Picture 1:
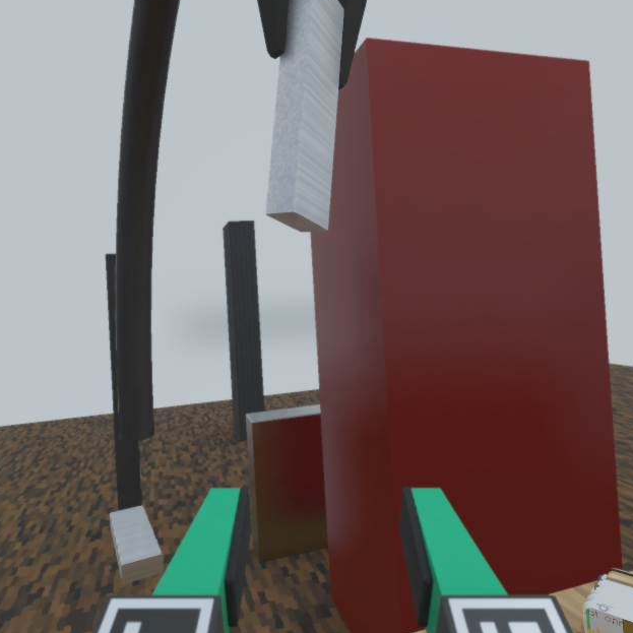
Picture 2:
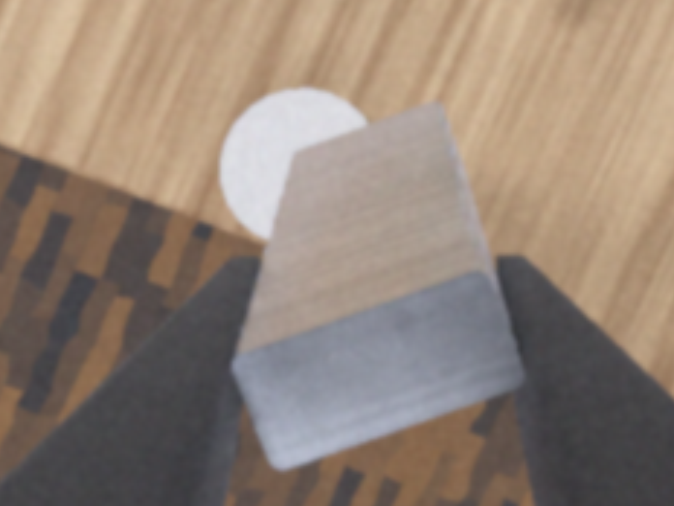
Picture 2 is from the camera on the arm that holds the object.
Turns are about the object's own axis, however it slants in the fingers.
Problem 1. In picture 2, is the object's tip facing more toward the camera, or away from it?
away
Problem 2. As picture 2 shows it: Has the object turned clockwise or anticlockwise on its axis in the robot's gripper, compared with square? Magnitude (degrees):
20° anticlockwise
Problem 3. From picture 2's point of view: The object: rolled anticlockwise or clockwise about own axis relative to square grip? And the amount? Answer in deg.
20° anticlockwise
